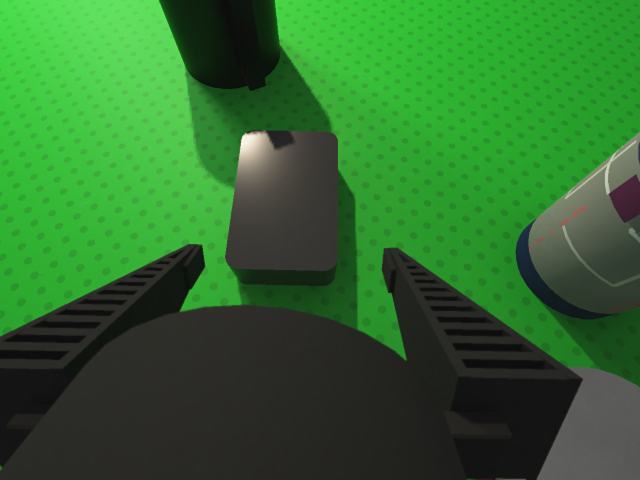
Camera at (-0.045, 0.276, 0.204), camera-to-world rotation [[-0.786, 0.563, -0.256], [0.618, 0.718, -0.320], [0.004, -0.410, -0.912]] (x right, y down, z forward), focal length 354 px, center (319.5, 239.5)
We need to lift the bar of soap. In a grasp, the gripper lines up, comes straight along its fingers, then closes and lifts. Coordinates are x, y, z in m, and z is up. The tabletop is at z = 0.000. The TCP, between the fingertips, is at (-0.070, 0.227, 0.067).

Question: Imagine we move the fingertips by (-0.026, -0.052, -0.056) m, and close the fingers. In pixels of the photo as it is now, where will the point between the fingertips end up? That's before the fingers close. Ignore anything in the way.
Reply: (282, 204)

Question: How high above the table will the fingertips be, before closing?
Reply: 0.012 m

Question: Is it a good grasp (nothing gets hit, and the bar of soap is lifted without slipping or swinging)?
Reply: Yes.

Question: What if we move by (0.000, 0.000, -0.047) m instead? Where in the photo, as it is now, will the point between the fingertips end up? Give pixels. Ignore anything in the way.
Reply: (298, 289)

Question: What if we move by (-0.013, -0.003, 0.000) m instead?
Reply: (312, 234)

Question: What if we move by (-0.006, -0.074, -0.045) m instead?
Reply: (232, 188)

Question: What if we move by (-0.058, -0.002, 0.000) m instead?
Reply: (391, 180)
